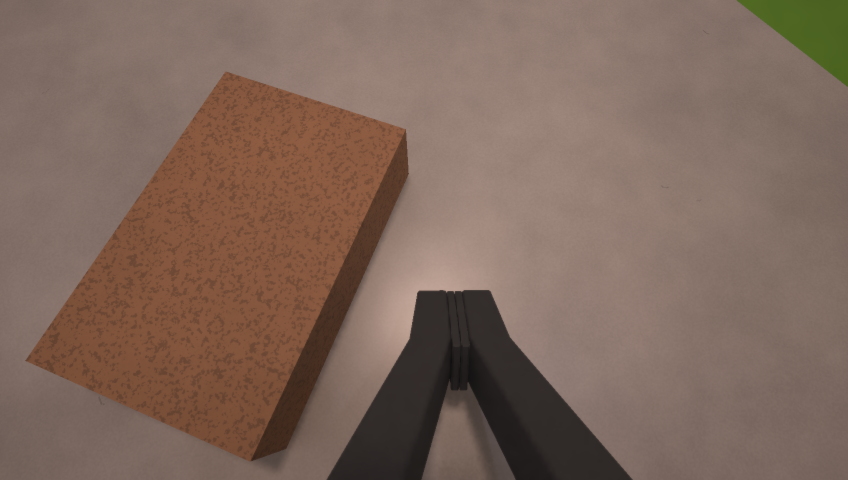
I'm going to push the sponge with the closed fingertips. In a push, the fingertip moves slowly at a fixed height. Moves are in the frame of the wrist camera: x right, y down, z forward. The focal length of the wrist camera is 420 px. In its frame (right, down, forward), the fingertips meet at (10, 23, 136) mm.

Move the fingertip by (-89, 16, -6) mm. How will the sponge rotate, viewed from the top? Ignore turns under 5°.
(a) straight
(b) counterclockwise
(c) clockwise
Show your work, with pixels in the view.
The push goes from (453, 311) to (167, 367).
In the view, it goes mostly left.
The center of mass is at (254, 249).
The push's line passes below the center of mass.
Pushing left, below the center of mass, turns it clockwise.
Answer: c
